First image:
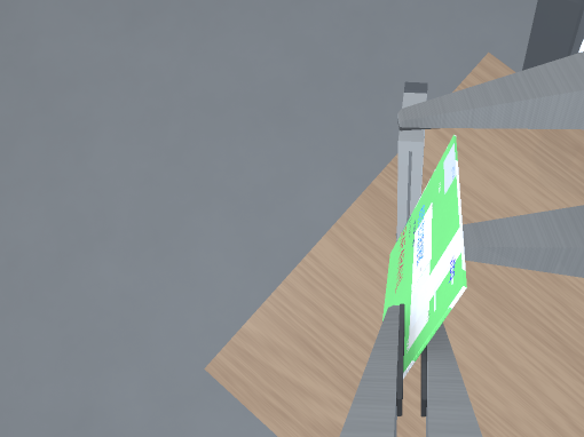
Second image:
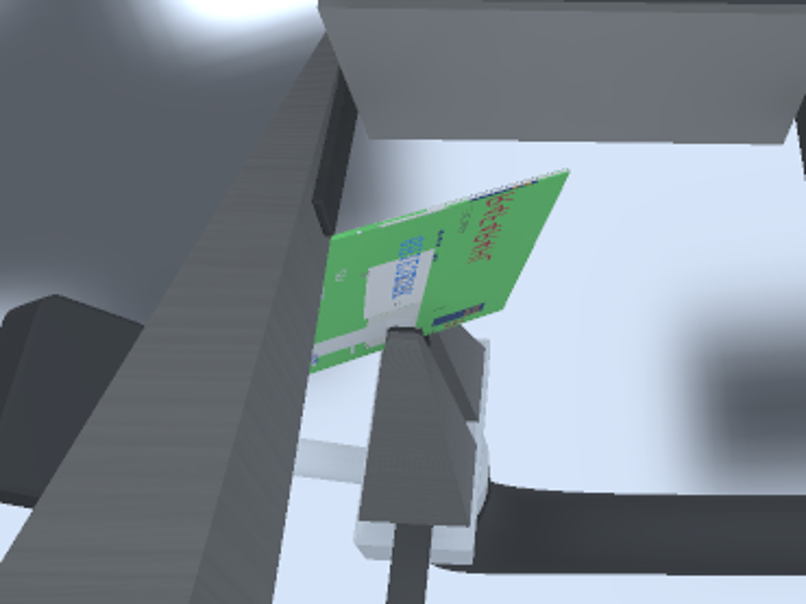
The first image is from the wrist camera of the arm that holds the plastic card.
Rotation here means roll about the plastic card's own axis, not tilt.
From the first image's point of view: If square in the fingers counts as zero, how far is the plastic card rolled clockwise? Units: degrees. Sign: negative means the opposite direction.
25

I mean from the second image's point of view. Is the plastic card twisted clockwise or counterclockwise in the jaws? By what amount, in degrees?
Counterclockwise, 25°
